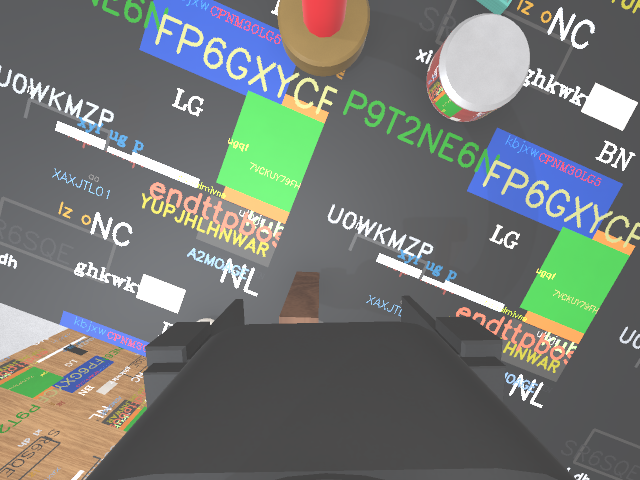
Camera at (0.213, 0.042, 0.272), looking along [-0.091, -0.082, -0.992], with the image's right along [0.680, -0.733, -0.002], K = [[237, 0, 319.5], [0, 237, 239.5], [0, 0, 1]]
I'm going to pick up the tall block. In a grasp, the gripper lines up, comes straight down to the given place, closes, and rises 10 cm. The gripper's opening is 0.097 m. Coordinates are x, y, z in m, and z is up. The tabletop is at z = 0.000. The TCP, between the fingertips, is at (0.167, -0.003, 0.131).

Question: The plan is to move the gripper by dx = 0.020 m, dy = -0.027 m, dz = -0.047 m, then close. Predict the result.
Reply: A finger hits the tall block on the way in.
